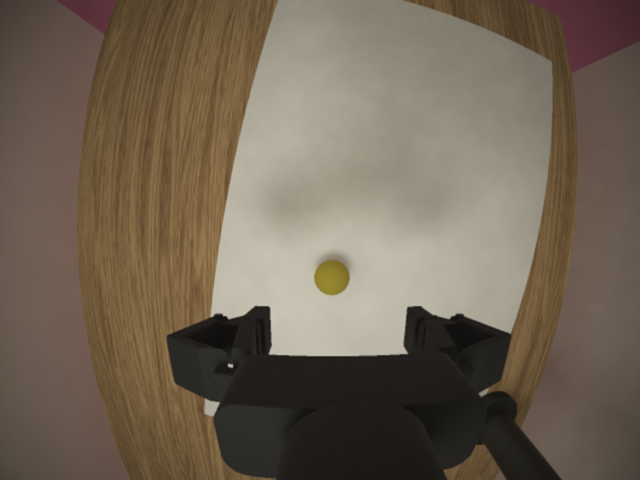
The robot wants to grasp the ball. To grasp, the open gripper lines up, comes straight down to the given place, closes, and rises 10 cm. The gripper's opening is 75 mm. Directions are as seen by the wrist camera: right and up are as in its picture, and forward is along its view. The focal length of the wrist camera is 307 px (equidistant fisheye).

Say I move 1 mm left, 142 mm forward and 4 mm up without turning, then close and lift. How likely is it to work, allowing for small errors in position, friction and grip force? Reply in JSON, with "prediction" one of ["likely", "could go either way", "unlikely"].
{"prediction": "could go either way"}

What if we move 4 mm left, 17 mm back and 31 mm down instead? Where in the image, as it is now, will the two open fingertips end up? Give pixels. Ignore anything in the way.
(261, 389) and (402, 389)

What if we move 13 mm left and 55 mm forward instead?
(264, 305) and (367, 307)
